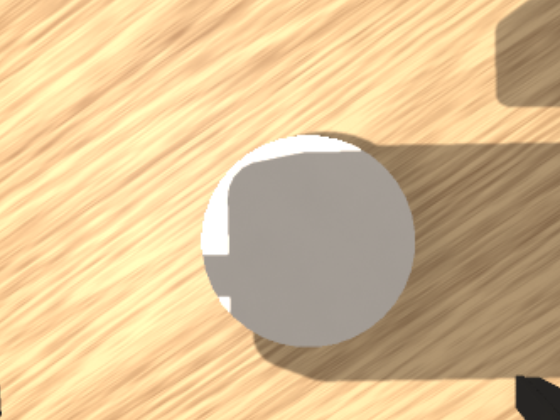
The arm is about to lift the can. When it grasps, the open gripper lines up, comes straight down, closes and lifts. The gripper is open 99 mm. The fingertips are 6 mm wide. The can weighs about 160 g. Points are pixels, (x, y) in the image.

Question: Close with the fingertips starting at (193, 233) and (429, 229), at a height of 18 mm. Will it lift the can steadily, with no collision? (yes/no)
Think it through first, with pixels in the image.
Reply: Way in: clear.
The fingers overlap it by 17 mm from their tips.
Width at the pads: 84 mm
Once gripped, the pads press on it head-on.
Weight: about 160 g
Center of mass: (308, 237), 3 mm horizontally from the middle of where it's gripped
The pads can hold that.
Answer: yes
